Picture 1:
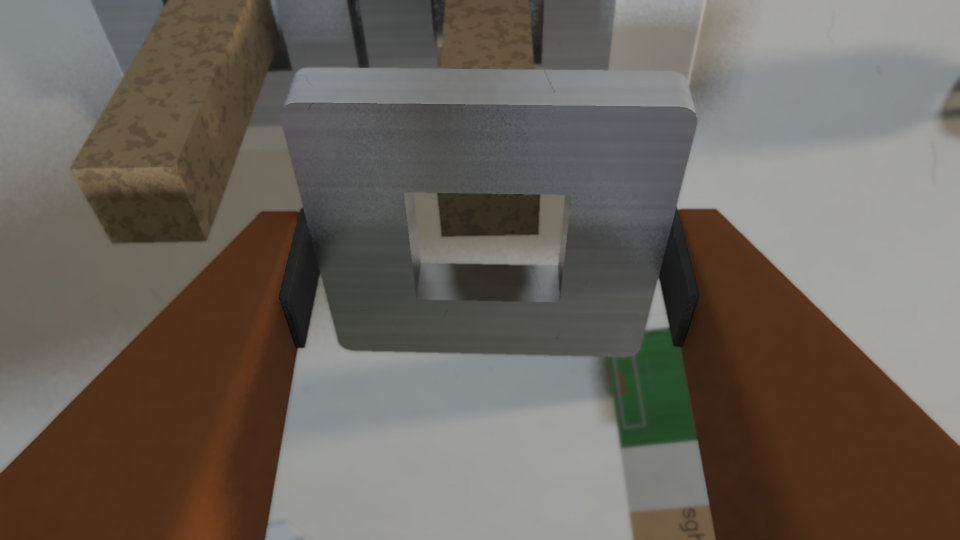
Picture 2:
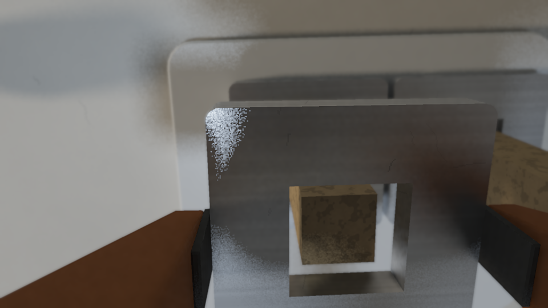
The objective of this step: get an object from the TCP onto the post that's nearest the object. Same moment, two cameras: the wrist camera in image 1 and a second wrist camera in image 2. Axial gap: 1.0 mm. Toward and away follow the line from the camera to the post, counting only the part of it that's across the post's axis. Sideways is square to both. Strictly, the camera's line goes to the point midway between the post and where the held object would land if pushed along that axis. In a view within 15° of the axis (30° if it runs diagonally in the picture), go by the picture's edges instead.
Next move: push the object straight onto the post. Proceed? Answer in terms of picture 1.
Yes. It's lined up and straight, so push it straight on.
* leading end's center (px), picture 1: (489, 214)
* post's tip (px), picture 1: (488, 199)
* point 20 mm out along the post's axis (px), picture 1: (489, 304)
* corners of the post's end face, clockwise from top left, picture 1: (433, 160), (541, 158), (538, 235), (441, 237)
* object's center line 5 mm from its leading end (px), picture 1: (488, 238)
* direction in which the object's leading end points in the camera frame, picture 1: [0.04, -0.74, 0.67]
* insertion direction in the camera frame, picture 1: [0.00, -0.74, 0.67]
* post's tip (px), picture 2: (338, 230)
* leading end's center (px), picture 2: (340, 223)
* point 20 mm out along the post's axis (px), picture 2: (362, 286)
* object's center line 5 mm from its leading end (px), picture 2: (345, 235)
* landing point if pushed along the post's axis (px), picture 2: (339, 221)
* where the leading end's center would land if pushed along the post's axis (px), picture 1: (489, 209)

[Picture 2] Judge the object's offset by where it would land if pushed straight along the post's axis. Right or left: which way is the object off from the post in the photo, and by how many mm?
Right, 1 mm

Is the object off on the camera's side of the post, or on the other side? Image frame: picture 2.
the camera's side
